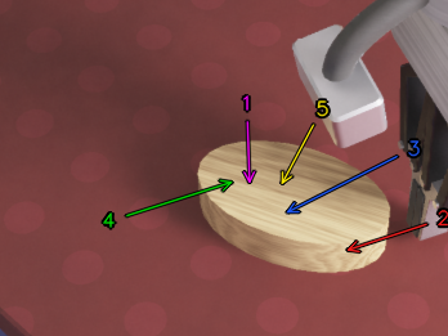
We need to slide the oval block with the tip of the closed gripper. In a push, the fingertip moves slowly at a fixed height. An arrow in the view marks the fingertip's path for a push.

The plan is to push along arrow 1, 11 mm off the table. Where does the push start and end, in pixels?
From [247, 121] to [249, 181]

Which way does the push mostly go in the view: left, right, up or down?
down

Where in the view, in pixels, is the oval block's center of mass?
[292, 205]

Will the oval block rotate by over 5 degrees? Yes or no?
Yes
